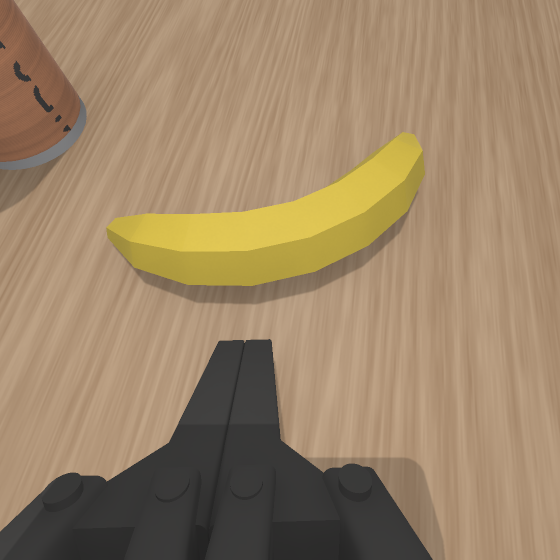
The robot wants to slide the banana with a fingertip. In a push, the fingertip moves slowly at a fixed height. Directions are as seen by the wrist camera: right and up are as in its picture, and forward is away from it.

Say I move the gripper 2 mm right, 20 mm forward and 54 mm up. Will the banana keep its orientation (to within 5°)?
No

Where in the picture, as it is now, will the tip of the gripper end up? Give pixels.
(258, 206)

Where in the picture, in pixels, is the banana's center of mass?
(291, 221)

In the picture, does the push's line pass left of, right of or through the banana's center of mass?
Left of it
